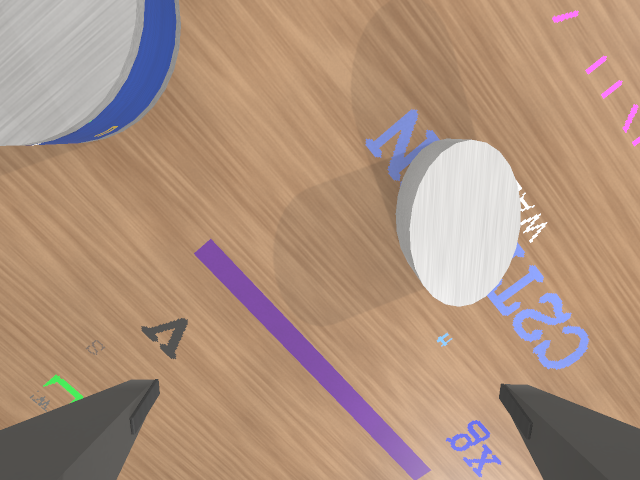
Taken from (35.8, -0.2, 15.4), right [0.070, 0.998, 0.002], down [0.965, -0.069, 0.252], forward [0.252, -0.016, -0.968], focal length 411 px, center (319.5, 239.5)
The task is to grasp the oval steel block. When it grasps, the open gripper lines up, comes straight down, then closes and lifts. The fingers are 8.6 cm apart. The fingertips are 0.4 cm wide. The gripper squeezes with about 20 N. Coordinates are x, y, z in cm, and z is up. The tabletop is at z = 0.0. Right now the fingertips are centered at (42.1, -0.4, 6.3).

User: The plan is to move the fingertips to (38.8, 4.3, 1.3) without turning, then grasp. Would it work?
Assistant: Yes
